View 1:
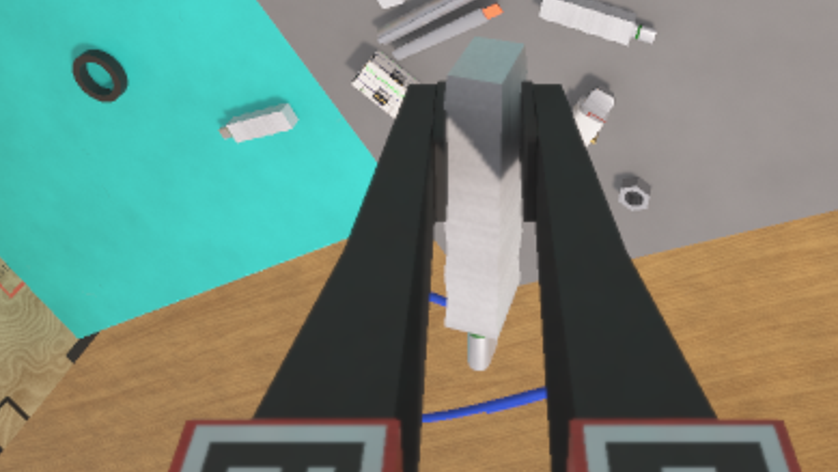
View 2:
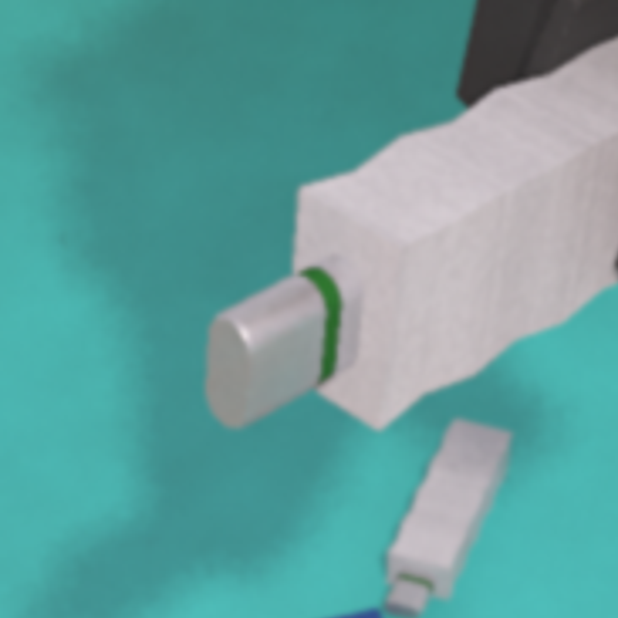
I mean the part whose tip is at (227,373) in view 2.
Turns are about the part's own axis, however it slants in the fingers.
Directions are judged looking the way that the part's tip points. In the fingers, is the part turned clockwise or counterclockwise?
clockwise
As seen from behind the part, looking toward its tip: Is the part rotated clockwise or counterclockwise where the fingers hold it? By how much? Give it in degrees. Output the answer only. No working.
17° clockwise
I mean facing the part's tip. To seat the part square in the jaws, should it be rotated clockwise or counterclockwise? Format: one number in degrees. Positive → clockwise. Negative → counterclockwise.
17
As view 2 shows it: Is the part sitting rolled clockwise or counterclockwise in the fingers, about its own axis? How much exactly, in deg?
17° counterclockwise
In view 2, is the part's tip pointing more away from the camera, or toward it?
toward
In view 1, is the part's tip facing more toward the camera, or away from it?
away
